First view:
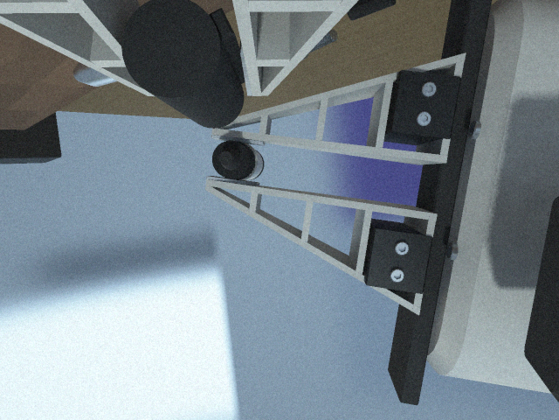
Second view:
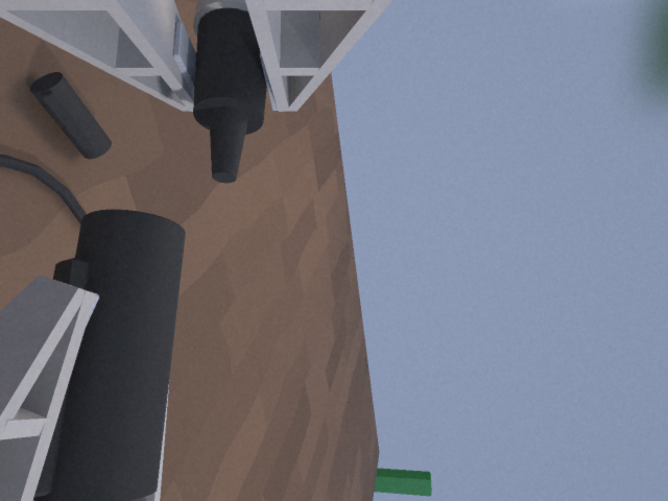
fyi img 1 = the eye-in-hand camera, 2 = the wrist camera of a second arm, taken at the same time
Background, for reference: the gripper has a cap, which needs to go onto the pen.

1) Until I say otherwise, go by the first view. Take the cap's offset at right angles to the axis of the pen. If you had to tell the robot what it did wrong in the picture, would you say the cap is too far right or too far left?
I'd say it's too far left.
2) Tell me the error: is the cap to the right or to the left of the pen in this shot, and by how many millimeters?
To the left, 2 millimeters
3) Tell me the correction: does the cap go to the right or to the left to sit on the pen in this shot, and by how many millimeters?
To the right, 2 millimeters
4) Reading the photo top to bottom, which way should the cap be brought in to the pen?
Toward the bottom
